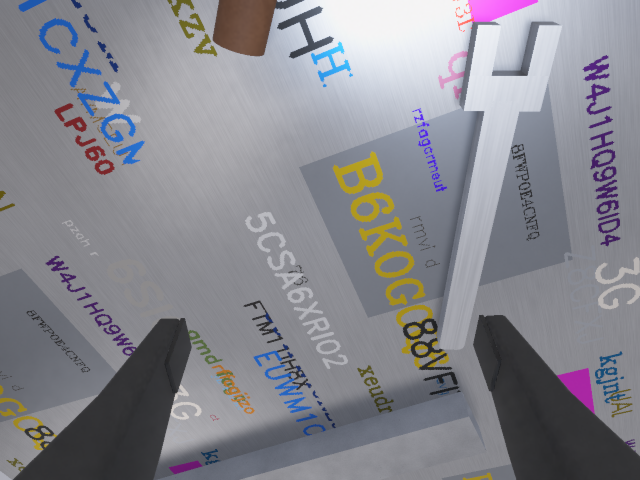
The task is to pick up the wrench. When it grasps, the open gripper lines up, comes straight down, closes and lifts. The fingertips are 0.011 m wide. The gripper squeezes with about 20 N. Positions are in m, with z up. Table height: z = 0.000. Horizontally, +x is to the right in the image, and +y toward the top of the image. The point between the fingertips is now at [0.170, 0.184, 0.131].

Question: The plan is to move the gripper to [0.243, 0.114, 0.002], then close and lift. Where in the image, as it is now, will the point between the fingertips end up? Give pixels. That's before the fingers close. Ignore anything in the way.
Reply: [456, 261]

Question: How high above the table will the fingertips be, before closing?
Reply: 0.002 m

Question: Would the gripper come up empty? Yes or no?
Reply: No

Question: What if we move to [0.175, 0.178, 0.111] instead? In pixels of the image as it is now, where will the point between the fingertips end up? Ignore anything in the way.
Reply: [345, 300]

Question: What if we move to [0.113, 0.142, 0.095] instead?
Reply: [175, 344]
